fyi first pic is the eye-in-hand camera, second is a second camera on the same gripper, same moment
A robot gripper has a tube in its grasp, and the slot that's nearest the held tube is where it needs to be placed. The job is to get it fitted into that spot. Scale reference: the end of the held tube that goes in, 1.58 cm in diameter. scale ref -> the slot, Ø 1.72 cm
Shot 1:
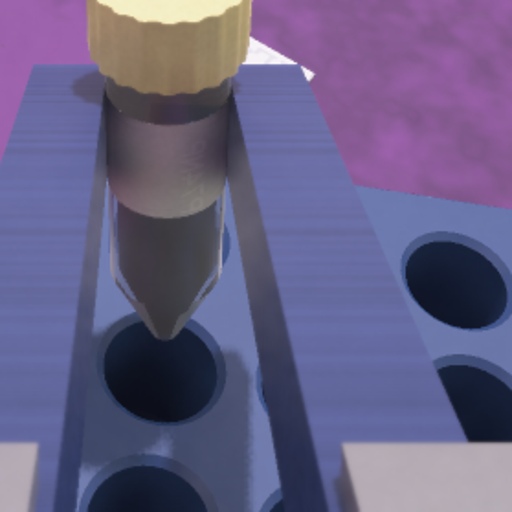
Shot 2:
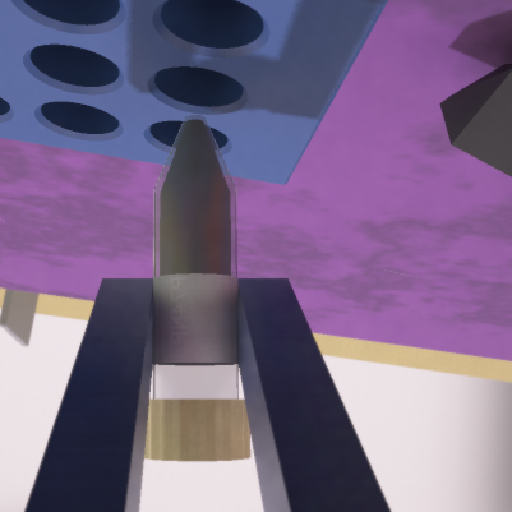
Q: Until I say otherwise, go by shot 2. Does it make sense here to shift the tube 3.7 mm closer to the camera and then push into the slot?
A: Not yet. Swing the tube's rear end 8.8° left and 6.2° closer to the camera, pivoting on its leading end. Then make that move, and push it straight in.
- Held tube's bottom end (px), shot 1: (164, 329)
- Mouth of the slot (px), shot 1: (161, 365)
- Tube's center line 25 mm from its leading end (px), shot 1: (166, 209)
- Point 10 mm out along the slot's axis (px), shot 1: (172, 327)
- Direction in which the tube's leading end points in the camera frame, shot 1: [0.00, 0.80, 0.59]
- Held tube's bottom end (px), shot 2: (195, 118)
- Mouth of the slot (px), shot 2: (197, 91)
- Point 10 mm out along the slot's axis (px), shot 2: (190, 139)
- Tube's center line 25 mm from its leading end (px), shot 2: (195, 245)
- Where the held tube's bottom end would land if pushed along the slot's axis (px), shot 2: (197, 100)
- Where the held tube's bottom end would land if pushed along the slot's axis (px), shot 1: (161, 343)
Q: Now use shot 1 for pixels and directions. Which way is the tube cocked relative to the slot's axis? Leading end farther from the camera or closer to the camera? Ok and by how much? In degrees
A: 4.3° closer
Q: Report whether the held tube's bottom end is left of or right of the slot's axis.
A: Left
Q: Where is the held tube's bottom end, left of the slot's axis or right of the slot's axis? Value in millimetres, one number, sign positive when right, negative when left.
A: -1.0
